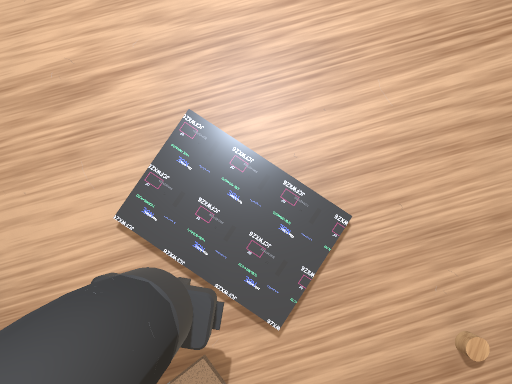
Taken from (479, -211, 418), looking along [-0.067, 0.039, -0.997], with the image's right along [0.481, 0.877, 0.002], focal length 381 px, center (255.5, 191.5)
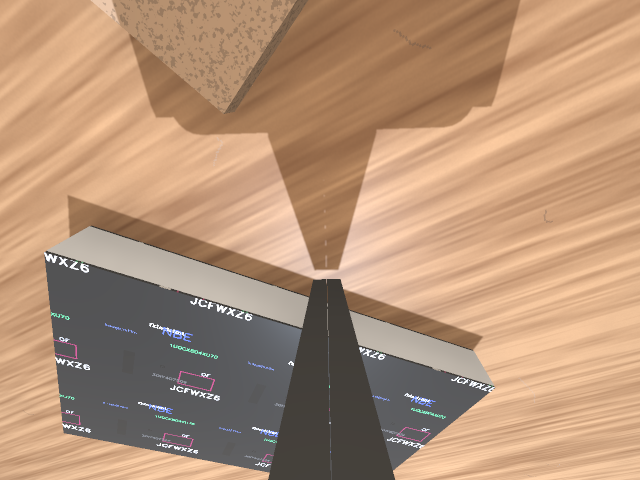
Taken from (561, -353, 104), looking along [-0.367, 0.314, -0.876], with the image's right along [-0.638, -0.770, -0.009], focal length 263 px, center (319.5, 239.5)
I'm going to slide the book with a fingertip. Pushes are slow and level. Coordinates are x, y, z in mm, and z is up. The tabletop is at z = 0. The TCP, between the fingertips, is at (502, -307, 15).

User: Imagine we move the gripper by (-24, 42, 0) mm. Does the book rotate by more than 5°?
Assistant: No
